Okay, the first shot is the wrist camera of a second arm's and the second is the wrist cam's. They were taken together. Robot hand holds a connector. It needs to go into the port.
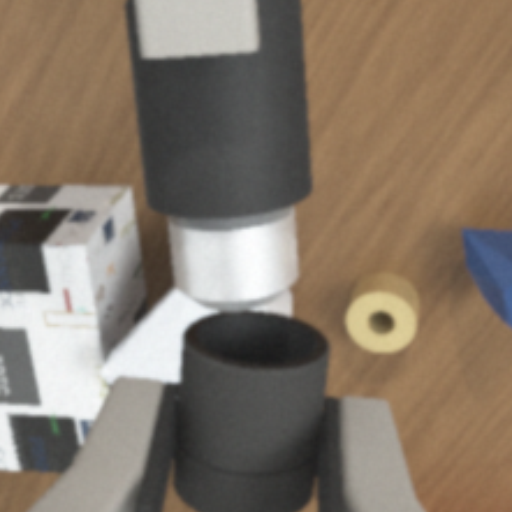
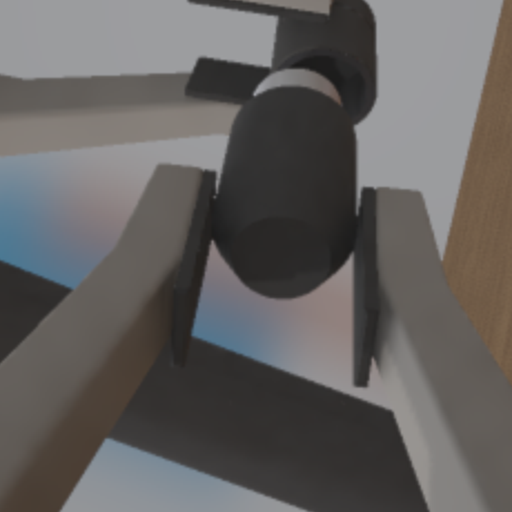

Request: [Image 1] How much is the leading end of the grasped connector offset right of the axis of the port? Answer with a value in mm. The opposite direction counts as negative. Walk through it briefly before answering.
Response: Tip at (238, 294), port at (256, 338)
Gap along the axis ≈ 8.0 mm
Pushed straight in, it lands at (233, 350)
Its miss has a component of 22.2 px left
Scale that way ≈ 7.32 px/mm
Offset = 22.2 / 7.32 = 3.0 mm
Answer: -3.0
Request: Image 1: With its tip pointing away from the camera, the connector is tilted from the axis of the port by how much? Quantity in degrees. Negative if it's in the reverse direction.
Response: 0
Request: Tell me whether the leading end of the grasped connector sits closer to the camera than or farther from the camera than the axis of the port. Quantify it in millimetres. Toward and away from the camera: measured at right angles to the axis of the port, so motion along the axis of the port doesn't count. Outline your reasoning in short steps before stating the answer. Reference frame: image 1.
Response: Image 1: tip at (238, 294), port at (256, 338)
Image 2: tip at (297, 102), port at (322, 92)
Let g be the gap along the axis, d the offset away from image 1's camera, and s the offset to the right in image 1
s ≈ -3.0 mm
In image 1 it looks 5.4 mm out along the axis: 0.91 g + 0.41 d = 5.4
In image 2 it looks -4.5 mm across the axis (right is positive): 1.0 d - 0.04 s = -4.5
Solving: g = 8.0 mm, d = -4.6 mm
Answer: 4.6 mm closer
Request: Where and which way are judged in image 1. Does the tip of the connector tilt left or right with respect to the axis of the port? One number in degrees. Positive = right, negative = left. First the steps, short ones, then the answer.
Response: Tip at (238, 294)
30 mm back along its center line: (218, 69)
If it were straight, that would be at (257, 69)
The difference has a component of 38.7 px left
At about 8.09 px/mm, that's 38.7 / 8.09 = 4.8 mm
Its tail end leans asin(4.8 / 30) = 9° that way, so its tip points right
Answer: 9
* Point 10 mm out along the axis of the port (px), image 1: (263, 270)
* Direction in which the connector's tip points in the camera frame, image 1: [0.07, 0.95, 0.30]
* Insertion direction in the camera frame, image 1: [-0.09, 0.95, 0.29]
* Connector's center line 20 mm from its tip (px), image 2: (291, 161)
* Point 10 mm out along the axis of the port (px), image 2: (320, 125)
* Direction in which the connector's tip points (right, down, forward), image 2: [0.06, -0.38, 0.92]
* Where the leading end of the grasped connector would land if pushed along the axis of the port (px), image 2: (299, 76)
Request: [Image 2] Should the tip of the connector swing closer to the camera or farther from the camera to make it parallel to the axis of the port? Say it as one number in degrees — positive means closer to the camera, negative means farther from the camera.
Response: 9
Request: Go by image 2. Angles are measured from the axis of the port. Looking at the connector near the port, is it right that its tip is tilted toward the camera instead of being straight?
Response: No
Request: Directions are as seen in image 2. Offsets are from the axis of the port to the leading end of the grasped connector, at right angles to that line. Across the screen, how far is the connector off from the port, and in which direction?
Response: 4.6 mm to the left
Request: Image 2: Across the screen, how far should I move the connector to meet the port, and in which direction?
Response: 4.6 mm to the right
